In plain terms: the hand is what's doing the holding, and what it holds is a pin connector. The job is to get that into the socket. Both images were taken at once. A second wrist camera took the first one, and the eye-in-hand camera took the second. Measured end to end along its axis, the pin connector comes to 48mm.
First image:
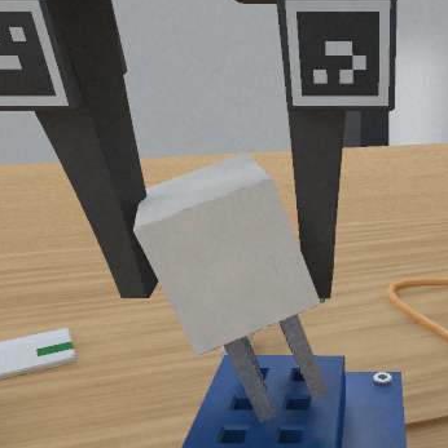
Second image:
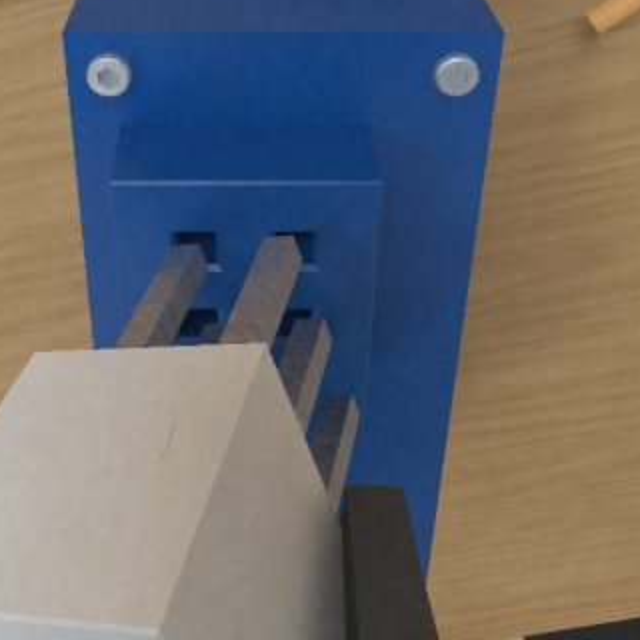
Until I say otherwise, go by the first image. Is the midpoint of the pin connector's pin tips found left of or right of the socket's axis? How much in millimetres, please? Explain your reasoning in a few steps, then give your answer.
Tip at (283, 377), socket at (271, 401)
Gap along the axis ≈ 4.4 mm
Pushed straight in, it lands at (284, 393)
Its miss has a component of 13.8 px right
Scale that way ≈ 4.35 px/mm
Offset = 13.8 / 4.35 = 3.2 mm
Answer: 3.2 mm right

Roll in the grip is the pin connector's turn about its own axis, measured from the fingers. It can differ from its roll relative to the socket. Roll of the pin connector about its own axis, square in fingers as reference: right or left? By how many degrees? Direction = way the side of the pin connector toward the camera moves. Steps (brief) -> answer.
Across its tip, its midline runs from (251, 391) to (314, 364)
Square in the fingers, that would run from (251, 385) to (314, 369)
So it's rolled about 19° right
Answer: 19° right

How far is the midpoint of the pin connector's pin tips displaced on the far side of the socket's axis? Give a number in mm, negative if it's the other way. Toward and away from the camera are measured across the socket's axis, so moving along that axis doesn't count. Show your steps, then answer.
The first image: tip at (283, 377), socket at (271, 401)
The second image: tip at (267, 332), socket at (246, 327)
Let g be the gap along the axis, d the offset away from the first image's camera, and s the offset to the right in the first image
s ≈ 3.2 mm
In the first image it looks 5.2 mm out along the axis: 0.83 g + 0.56 d - 0.01 s = 5.2
In the second image it looks 0.6 mm out along the axis: 0.68 g - 0.72 d - 0.14 s = 0.6
Solving: g = 4.5 mm, d = 2.7 mm
Answer: 2.7

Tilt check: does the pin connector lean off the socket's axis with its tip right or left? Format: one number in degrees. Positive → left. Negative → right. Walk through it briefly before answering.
Tip at (283, 377)
30 mm back along its center line: (233, 264)
If it were straight, that would be at (274, 256)
The difference has a component of 41.9 px left
At about 4.82 px/mm, that's 41.9 / 4.82 = 8.7 mm
Its tail end leans asin(8.7 / 30) = 17° that way, so its tip points right
Answer: -17

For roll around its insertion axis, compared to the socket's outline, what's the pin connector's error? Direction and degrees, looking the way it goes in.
Counterclockwise 19°
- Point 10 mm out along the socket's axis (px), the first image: (267, 364)
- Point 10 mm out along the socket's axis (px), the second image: (246, 387)
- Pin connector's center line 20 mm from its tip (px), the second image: (215, 470)
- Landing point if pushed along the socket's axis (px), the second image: (266, 306)
